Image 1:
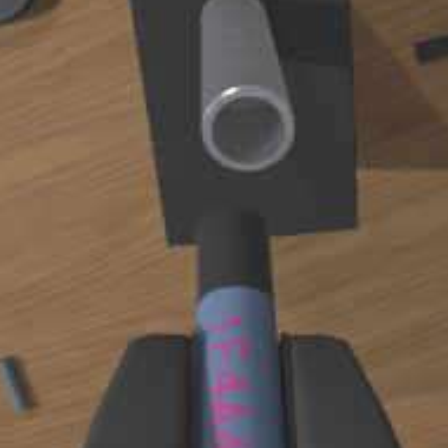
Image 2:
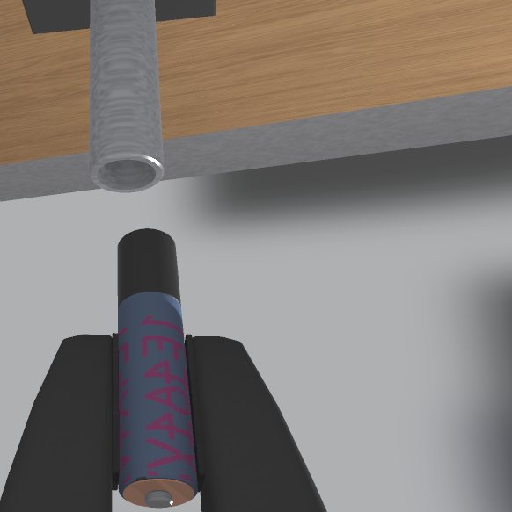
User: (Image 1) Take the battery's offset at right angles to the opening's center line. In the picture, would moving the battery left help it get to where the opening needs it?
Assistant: No
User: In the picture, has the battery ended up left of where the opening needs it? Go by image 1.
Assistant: Yes
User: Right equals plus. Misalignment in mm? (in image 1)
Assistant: -3.8 mm
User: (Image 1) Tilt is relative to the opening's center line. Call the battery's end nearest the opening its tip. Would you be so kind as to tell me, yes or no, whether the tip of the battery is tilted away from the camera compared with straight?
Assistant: No
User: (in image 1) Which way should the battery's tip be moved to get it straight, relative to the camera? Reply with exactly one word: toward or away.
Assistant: away
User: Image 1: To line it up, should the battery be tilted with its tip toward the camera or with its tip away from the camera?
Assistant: Tilt it 17.0° with its tip away from the camera.
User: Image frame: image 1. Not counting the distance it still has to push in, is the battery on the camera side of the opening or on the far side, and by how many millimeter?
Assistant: On the far side, 6.8 mm.
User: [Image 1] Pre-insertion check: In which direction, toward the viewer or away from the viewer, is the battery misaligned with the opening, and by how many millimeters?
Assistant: Away from the viewer, 6.8 mm
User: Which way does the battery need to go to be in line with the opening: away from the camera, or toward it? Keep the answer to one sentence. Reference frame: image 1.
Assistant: It needs to go toward the camera.
